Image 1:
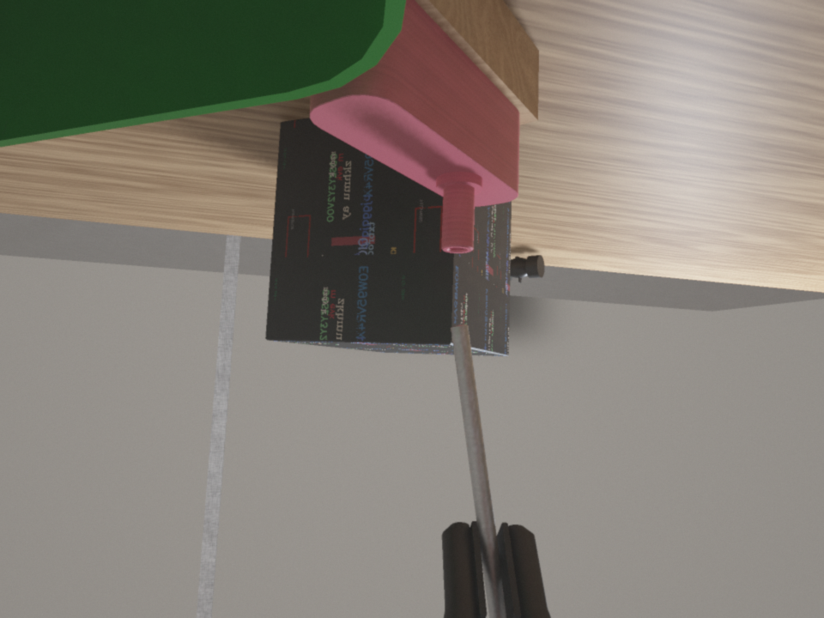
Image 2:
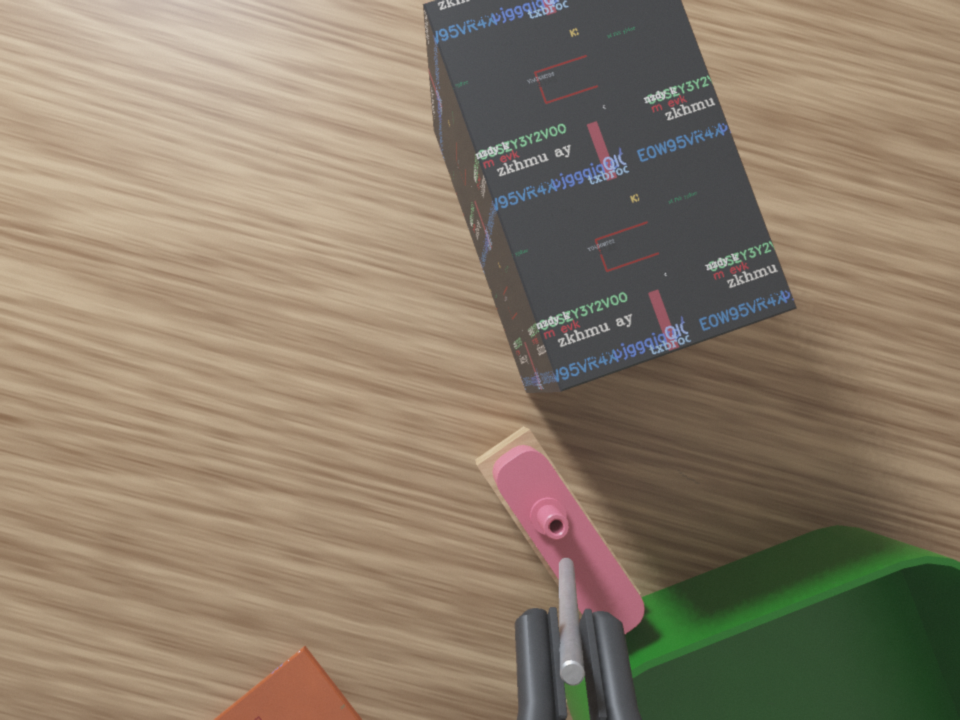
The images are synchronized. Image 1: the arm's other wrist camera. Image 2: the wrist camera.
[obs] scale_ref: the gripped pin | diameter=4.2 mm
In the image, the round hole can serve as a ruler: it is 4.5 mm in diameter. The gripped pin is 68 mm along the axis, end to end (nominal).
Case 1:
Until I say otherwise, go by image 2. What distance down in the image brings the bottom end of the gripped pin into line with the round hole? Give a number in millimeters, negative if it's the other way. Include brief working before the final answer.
Tip at (566, 565), round hole at (556, 527)
Gap along the axis ≈ 20.1 mm
Pushed straight in, it lands at (555, 547)
Its miss has a component of 20.5 px down in the image
Scale that way ≈ 3.22 px/mm
Offset = 20.5 / 3.22 = 6.4 mm
=> -6.4
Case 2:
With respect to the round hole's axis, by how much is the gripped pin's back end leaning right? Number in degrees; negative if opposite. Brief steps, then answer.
Tip at (566, 565)
50 mm back along its center line: (570, 634)
If it were straight, that would be at (610, 633)
The difference has a component of 39.9 px left
At about 4.93 px/mm, that's 39.9 / 4.93 = 8.1 mm
Its back end leans asin(8.1 / 50) = 9° that way, so its tip points right
=> -9
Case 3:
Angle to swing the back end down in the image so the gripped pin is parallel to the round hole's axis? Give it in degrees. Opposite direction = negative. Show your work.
Tip at (566, 565)
50 mm back along its center line: (570, 634)
If it were straight, that would be at (610, 633)
The difference has a component of 1.3 px down in the image
At about 5.08 px/mm, that's 1.3 / 5.08 = 0.3 mm
Its back end leans asin(0.3 / 50) = 0° that way
=> 0
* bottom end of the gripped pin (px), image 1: (459, 325)
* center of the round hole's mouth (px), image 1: (457, 250)
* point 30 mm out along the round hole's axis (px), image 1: (453, 366)
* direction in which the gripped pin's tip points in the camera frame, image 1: [-0.12, -0.99, 0.12]
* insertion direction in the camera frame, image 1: [0.04, -0.99, 0.11]
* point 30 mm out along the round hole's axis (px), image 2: (574, 551)
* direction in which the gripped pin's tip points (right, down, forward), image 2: [0.13, 0.05, 0.99]
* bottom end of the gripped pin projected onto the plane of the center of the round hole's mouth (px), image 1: (461, 244)
